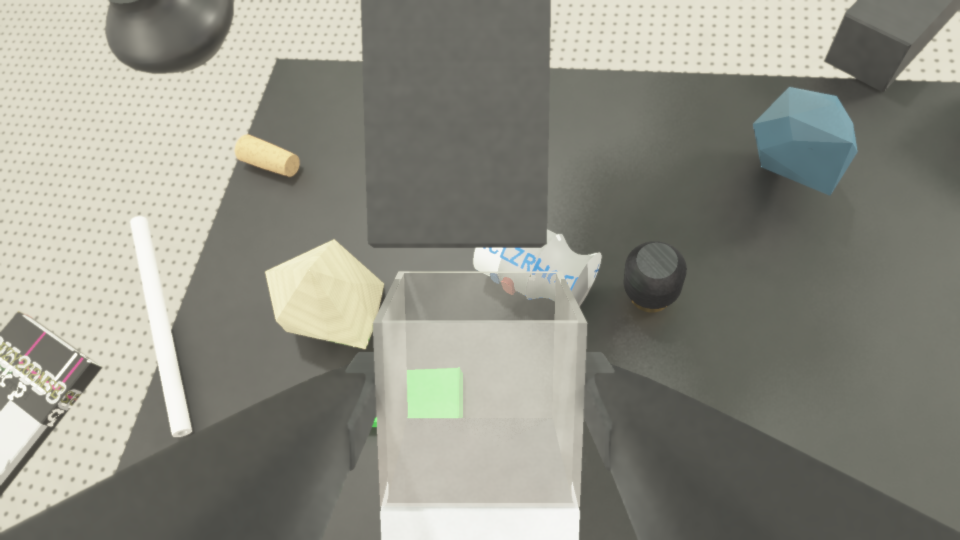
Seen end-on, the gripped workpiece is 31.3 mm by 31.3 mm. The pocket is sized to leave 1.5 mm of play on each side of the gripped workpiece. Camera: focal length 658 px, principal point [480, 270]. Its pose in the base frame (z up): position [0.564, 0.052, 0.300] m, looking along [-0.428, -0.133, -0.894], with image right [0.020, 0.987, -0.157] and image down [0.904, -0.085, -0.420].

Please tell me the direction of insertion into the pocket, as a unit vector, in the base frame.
[0.78, -0.11, -0.62]
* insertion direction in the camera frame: [0.00, 0.97, 0.24]
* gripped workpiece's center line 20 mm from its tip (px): [459, 134]
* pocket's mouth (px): [480, 293]
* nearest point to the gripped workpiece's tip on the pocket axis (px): [480, 238]
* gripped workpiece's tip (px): [460, 237]
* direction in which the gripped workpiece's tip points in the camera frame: [0.00, 0.98, 0.18]
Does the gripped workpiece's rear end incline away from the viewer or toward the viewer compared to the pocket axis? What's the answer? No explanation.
away
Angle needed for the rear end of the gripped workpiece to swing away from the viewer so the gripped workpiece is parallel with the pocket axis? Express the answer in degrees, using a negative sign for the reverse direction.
-4
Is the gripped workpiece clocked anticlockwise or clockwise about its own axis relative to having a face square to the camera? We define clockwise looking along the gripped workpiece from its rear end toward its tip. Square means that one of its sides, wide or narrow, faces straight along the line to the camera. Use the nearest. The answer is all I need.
clockwise
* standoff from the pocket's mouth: 11.1 mm
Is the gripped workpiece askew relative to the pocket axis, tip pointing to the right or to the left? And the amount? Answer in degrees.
0°
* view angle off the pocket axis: 74°
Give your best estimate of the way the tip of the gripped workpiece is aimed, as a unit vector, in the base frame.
[0.81, -0.11, -0.57]
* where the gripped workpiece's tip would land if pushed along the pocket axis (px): [460, 291]
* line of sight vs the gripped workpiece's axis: 83°
